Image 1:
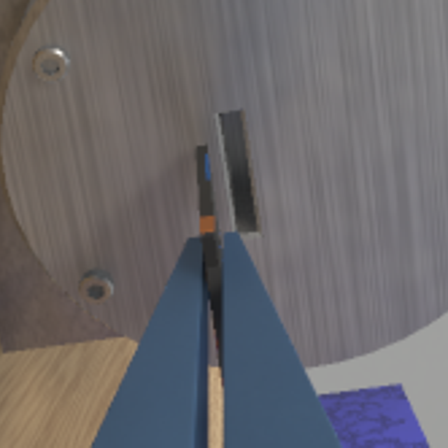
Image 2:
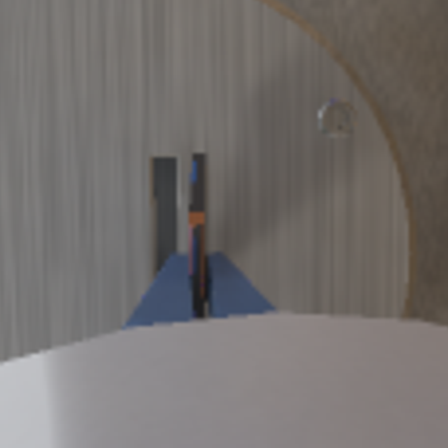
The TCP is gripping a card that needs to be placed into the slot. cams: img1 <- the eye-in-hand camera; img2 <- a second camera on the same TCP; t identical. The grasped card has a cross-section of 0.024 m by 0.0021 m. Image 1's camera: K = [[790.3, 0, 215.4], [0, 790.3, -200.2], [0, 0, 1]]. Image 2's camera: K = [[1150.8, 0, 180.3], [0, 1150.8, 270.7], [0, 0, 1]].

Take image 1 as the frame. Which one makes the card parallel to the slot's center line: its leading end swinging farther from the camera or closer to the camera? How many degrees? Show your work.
Leading end at (211, 213)
30 mm back along its center line: (219, 311)
If it were straight, that would be at (216, 370)
The difference has a component of 50.3 px closer to the camera
At about 5.84 px/mm, that's 50.3 / 5.84 = 8.6 mm
Its tail end leans asin(8.6 / 30) = 17° that way, so its leading end points farther from the camera
=> closer, 17°
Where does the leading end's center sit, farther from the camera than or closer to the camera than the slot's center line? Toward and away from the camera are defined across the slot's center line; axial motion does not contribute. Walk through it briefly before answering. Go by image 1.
Leading end at (211, 213), slot at (239, 176)
Gap along the axis ≈ 5.5 mm
Pushed straight in, it lands at (210, 191)
Its miss has a component of 13.4 px farther from the camera
Scale that way ≈ 4.69 px/mm
Offset = 13.4 / 4.69 = 2.9 mm
=> farther
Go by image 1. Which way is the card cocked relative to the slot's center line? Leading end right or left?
left
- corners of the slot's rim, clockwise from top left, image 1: (218, 116), (241, 113), (258, 234), (237, 237)
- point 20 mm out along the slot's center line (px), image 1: (246, 263)
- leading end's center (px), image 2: (200, 220)
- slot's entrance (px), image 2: (166, 232)
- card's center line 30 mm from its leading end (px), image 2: (197, 296)
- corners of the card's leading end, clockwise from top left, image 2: (192, 152), (205, 151), (207, 285), (195, 285)
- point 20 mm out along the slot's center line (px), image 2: (167, 244)
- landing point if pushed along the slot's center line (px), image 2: (199, 217)
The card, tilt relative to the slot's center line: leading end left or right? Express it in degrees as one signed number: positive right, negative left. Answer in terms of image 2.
3
